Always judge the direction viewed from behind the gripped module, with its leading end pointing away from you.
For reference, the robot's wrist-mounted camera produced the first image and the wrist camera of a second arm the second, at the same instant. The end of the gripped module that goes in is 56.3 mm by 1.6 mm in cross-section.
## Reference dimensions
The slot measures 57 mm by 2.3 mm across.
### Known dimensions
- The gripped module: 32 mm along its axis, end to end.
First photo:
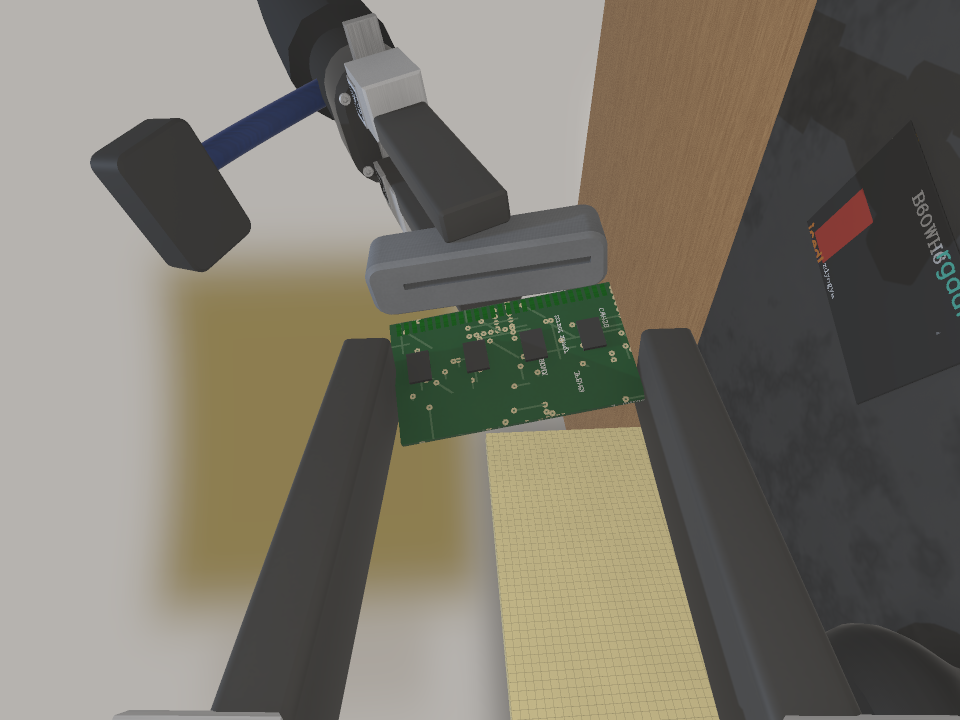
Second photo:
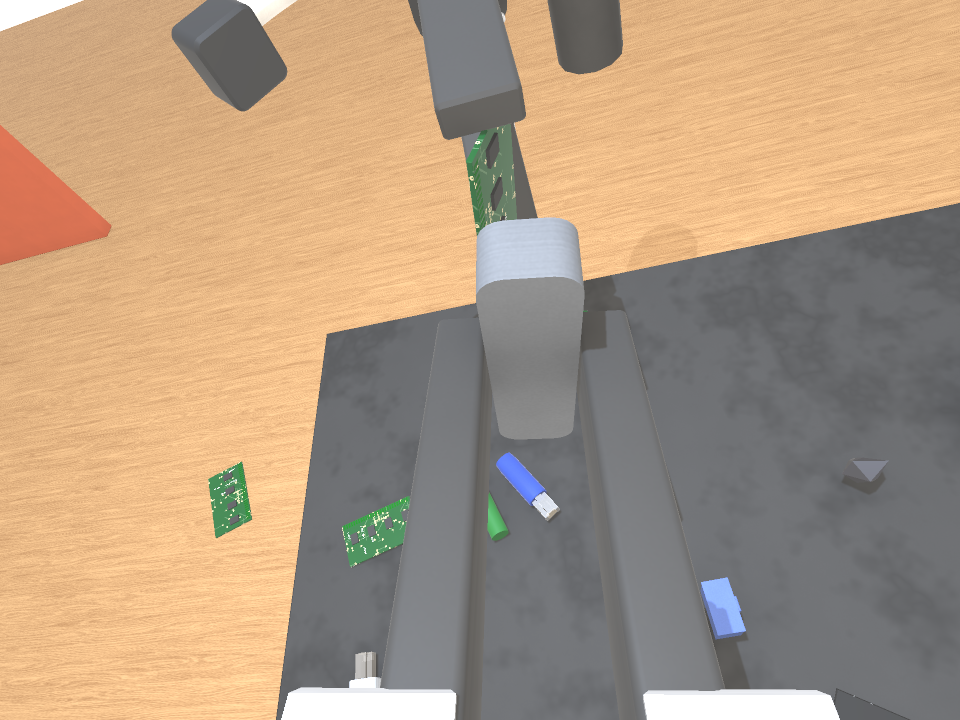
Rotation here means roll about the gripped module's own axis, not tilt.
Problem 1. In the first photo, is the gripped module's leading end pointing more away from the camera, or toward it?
Away
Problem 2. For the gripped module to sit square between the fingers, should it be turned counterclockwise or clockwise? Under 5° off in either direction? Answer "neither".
neither
